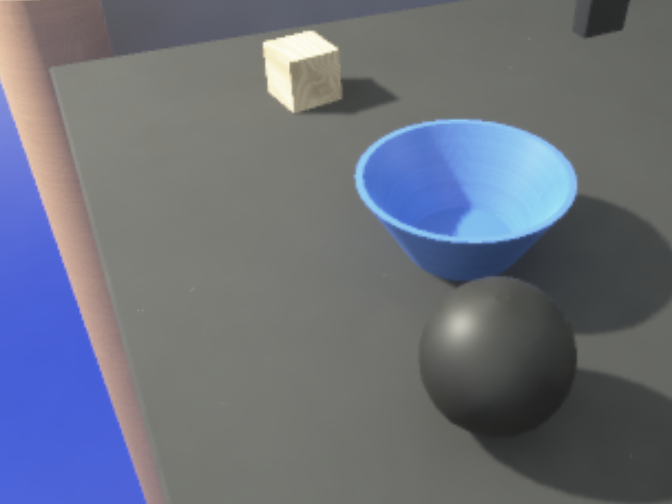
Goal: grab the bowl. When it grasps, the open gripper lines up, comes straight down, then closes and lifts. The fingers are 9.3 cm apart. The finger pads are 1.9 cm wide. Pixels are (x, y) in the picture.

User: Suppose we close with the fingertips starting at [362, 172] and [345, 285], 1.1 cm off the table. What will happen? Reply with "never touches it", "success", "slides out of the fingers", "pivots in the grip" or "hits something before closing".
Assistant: slides out of the fingers
